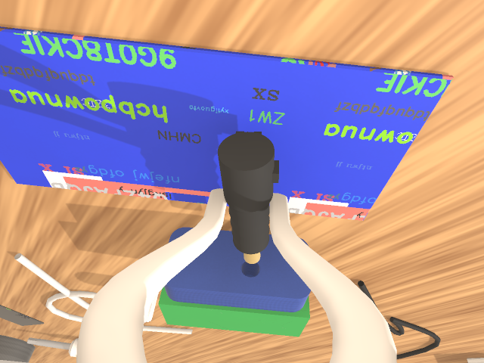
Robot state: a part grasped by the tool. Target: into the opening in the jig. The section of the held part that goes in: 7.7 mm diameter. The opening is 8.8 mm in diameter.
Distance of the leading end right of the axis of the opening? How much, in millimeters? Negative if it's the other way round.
0.0
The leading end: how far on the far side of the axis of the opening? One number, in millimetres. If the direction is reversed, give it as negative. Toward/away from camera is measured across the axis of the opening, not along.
1.5
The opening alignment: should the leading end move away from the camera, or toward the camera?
Toward
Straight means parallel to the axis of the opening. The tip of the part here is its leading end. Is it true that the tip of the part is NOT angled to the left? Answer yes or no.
yes
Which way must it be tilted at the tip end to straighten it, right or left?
left
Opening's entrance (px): (250, 267)
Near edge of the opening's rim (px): (249, 276)
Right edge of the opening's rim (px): (259, 269)
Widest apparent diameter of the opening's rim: 18 px
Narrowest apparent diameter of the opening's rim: 17 px
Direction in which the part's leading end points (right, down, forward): [0.05, 0.66, 0.75]
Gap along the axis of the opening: 8.3 mm
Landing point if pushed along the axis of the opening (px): (251, 265)
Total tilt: 5°
